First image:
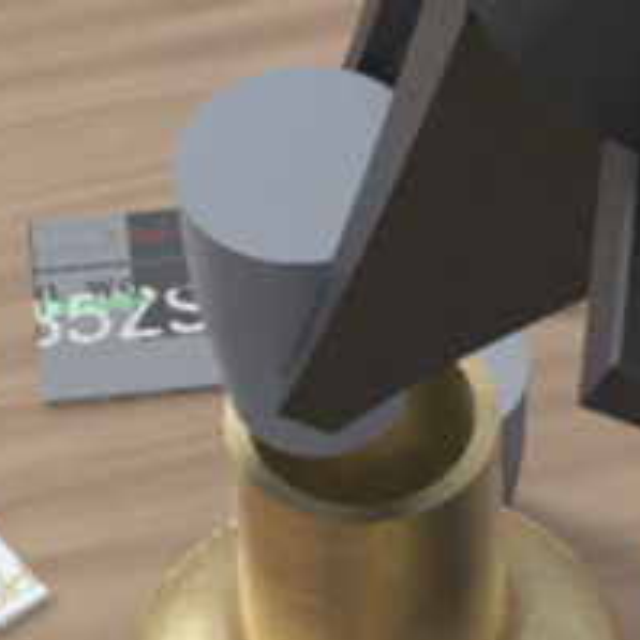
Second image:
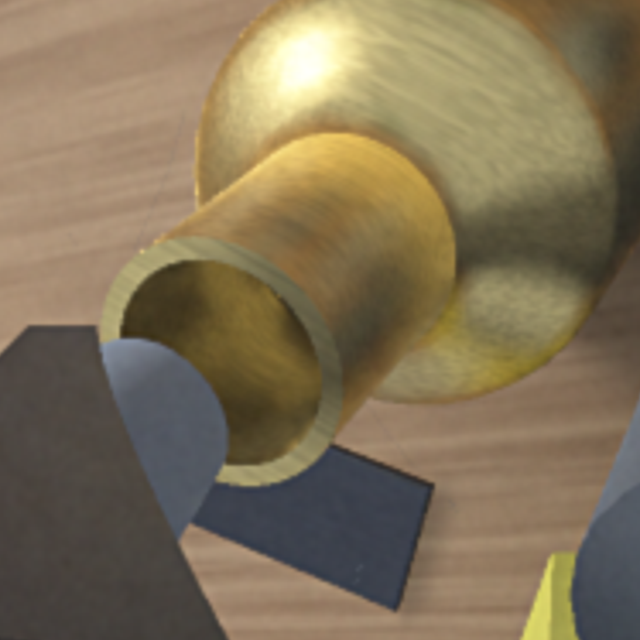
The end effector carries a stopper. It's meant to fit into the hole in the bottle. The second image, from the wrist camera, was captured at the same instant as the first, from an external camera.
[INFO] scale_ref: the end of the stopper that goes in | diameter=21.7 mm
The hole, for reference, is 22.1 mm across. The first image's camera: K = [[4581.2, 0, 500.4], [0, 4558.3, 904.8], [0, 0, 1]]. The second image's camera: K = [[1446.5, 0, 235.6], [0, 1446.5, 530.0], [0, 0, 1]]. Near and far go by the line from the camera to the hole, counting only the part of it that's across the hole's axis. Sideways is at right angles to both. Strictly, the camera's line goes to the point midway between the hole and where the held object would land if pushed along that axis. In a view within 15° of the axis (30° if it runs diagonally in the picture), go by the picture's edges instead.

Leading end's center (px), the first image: (318, 384)
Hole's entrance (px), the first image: (362, 413)
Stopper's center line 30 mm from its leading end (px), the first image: (303, 172)
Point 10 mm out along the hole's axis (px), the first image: (358, 348)
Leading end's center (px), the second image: (148, 420)
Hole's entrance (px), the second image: (218, 366)
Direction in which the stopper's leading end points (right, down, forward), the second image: [0.44, -0.50, 0.74]
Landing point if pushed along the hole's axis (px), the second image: (186, 385)
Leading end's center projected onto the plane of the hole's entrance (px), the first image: (322, 435)

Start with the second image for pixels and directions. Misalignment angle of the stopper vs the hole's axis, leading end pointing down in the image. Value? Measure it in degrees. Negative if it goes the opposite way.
0

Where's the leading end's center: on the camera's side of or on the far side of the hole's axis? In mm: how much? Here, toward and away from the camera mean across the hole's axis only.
Far side, 4 mm

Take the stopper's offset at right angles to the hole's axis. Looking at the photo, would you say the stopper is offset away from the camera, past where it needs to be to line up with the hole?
Yes
